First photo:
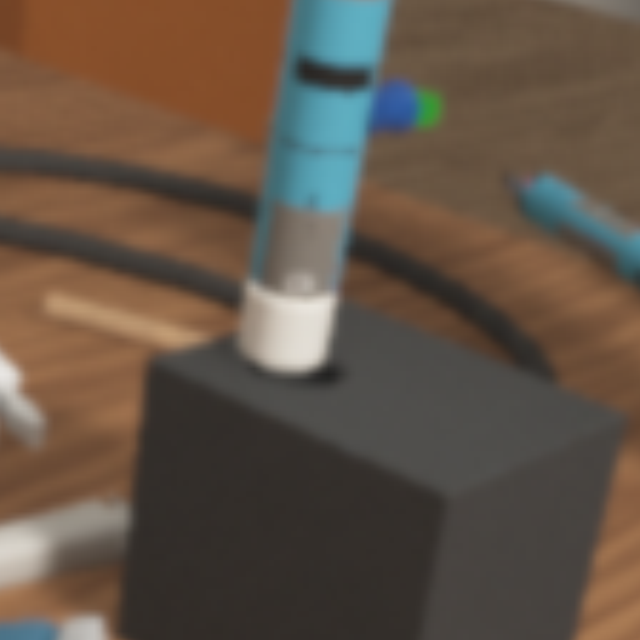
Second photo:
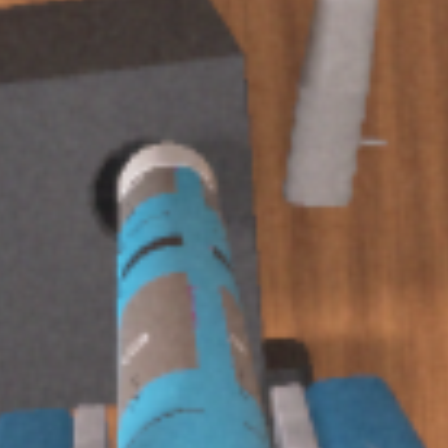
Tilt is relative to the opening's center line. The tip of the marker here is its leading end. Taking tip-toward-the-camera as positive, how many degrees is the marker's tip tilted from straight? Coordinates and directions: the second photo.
-4 degrees
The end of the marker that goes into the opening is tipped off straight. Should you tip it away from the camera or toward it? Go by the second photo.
toward
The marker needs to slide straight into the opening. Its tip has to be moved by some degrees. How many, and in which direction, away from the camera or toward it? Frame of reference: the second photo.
4 degrees, toward the camera.
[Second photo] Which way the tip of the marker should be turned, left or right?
It should be turned to the left.
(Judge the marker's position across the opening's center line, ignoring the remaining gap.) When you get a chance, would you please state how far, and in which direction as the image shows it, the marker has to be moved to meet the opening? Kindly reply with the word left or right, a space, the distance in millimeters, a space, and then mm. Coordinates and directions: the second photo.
left 2.8 mm
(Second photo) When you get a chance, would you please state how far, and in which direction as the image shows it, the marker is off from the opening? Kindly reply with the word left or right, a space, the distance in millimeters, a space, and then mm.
right 2.8 mm
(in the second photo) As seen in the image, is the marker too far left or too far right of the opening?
Too far right
